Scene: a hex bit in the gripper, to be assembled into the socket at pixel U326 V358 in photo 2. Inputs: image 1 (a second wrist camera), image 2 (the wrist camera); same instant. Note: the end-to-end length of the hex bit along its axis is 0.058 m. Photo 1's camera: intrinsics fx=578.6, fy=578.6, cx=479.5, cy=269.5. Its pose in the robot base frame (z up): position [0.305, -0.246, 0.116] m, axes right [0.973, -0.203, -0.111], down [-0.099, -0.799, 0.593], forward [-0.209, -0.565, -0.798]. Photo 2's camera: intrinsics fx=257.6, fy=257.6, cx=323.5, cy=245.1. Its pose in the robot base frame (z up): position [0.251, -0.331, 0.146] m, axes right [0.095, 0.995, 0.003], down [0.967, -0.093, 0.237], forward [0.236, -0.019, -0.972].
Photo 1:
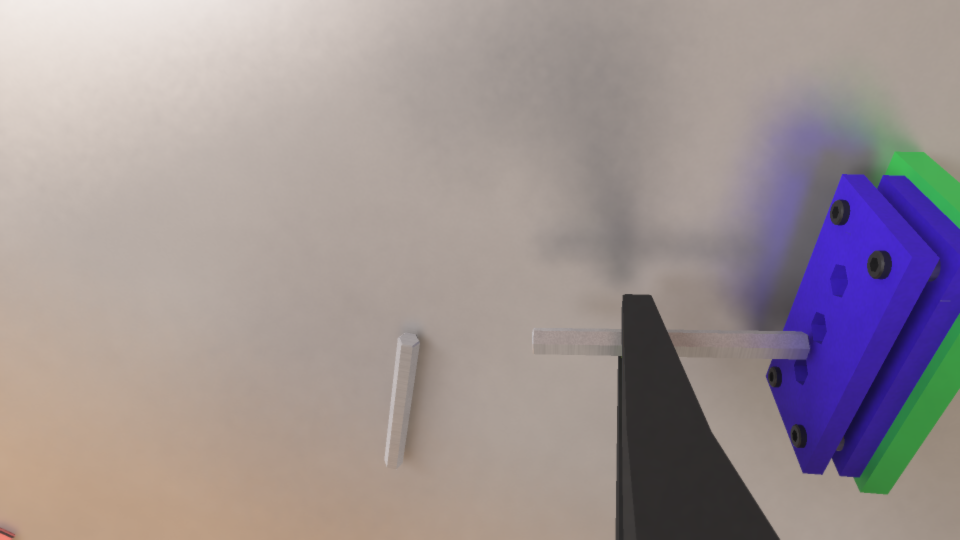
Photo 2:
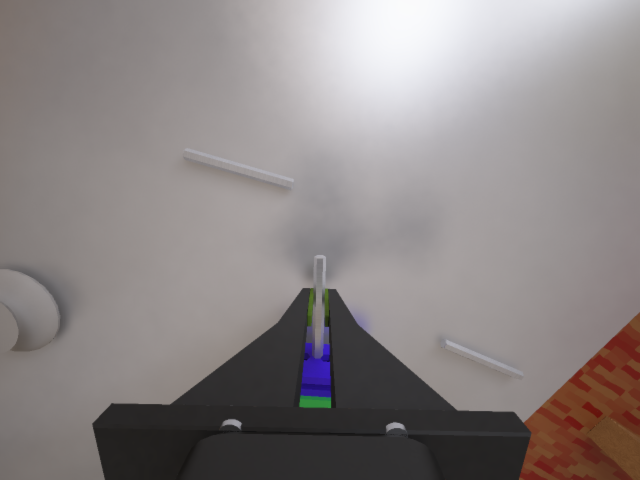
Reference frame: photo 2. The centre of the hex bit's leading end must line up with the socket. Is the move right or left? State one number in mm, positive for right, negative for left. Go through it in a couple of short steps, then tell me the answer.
Tip at [317, 355], socket at [326, 358]
Gap along the axis ≈ 1.2 mm
Pushed straight in, it lands at [317, 357]
Its miss has a component of 8.8 px left
Scale that way ≈ 1.77 px/mm
Offset = 8.8 / 1.77 = 5.0 mm
So: 5.0
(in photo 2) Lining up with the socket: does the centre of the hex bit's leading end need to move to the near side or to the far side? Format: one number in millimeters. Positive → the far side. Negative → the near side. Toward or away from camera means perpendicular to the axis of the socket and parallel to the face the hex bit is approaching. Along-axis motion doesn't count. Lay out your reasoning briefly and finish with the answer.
Photo 2: tip at [317, 355], socket at [326, 358]
Photo 1: tip at [805, 345], socket at [818, 327]
Let g be the gap along the axis, d the offset away from photo 2's camera, and s the offset to the right in photo 2
s ≈ -5.0 mm
In photo 2 it looks 0.7 mm out along the axis: 0.8 g + 0.6 d + 0.01 s = 0.7
In photo 1 it looks 3.9 mm across the axis (down is positive): -0.69 d - 0.72 s = 3.9
Solving: g = 1.3 mm, d = -0.4 mm
So: 0.4
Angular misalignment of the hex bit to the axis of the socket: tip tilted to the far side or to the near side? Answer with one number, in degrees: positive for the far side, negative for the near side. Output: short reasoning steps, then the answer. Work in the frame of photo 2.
If it were straight, the hex bit would be seen about 53° from end-on
It's seen about 53° from end-on
Its tail end leans 53 - 53 = 0°
So: 0
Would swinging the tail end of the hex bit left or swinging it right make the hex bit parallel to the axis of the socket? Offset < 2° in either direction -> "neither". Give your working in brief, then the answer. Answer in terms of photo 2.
Tip at [317, 355]
50 mm back along its center line: [319, 271]
If it were straight, that would be at [324, 271]
The difference has a component of 5.1 px left
At about 1.93 px/mm, that's 5.1 / 1.93 = 2.6 mm
Its tail end leans asin(2.6 / 50) = 3° that way, so its tip points right
So: right
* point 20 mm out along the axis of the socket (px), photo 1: [719, 322]
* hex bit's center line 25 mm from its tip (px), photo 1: [684, 343]
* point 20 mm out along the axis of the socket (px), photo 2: [329, 326]
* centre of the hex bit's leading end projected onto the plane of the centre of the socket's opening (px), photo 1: [811, 345]
